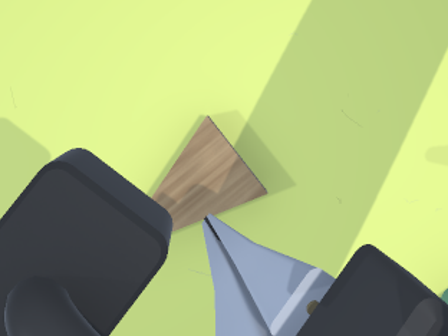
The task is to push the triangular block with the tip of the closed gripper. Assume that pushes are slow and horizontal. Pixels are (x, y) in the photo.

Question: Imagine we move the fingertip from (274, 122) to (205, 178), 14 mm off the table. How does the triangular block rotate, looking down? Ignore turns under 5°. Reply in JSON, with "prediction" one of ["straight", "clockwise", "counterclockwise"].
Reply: {"prediction": "straight"}
